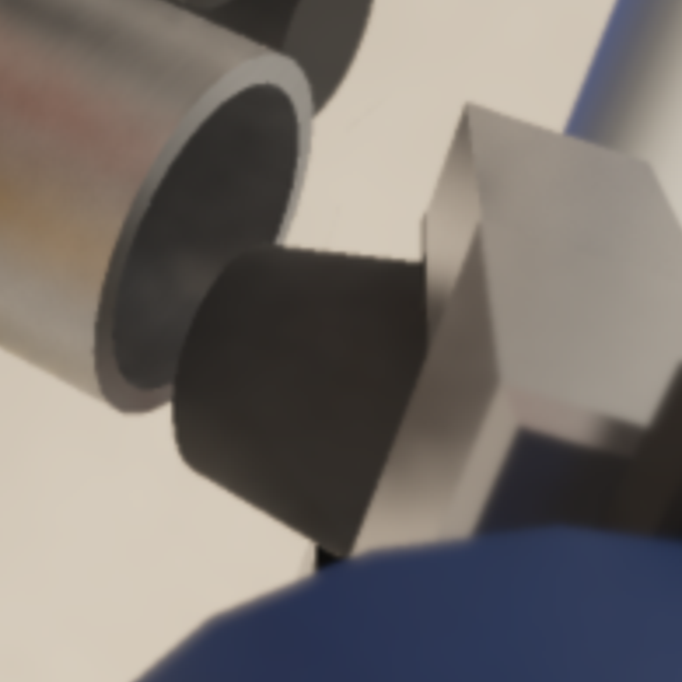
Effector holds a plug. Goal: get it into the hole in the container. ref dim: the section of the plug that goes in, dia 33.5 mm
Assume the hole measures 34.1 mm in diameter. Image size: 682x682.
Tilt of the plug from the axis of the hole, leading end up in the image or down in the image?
Down
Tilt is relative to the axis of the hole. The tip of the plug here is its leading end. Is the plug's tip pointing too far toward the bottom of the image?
Yes
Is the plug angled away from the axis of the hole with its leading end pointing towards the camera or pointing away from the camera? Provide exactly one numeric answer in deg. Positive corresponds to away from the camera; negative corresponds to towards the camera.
8
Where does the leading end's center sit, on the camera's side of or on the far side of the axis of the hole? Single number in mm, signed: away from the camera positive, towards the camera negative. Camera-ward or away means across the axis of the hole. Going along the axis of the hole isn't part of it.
15.3
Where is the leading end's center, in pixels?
[241, 361]
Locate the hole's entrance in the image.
[212, 241]
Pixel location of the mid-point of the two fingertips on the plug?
[452, 390]
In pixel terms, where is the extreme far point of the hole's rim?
[261, 272]
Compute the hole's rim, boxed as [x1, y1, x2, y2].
[112, 83, 298, 389]
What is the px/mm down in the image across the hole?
9.7
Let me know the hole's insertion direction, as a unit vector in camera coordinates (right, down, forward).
[-0.87, -0.45, 0.19]
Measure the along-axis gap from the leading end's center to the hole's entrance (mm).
3.2
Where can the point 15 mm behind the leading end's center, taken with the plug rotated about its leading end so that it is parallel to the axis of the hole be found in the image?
[354, 419]
